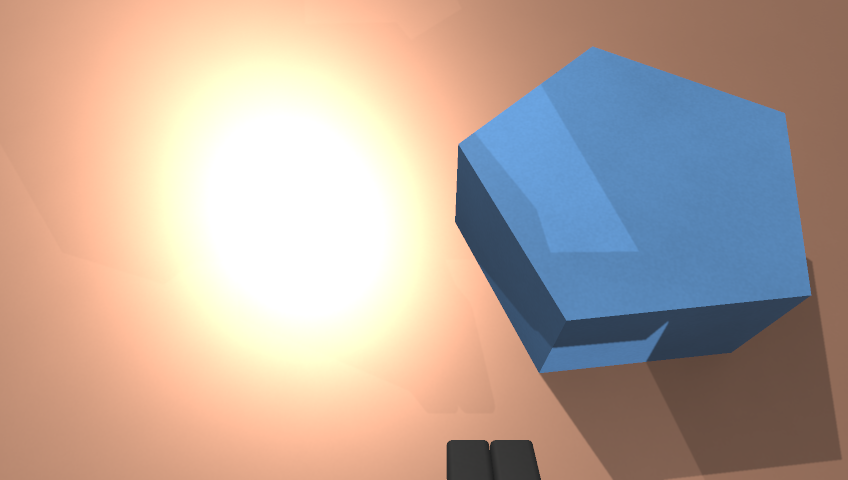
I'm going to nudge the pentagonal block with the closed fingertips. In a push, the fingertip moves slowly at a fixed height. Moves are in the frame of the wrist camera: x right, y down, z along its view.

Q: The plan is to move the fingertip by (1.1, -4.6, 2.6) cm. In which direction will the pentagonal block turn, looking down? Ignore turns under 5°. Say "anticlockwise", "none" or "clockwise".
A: clockwise

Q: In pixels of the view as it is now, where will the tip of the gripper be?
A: (520, 241)

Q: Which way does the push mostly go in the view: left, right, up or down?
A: up

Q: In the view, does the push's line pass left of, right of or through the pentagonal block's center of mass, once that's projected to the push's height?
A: Left of it

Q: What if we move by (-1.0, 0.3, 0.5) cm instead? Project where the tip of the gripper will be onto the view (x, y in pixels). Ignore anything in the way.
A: (437, 471)

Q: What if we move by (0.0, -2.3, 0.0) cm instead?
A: (488, 354)

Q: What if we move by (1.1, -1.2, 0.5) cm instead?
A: (538, 398)

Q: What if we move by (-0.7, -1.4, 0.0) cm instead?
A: (452, 397)

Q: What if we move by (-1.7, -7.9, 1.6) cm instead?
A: (407, 99)
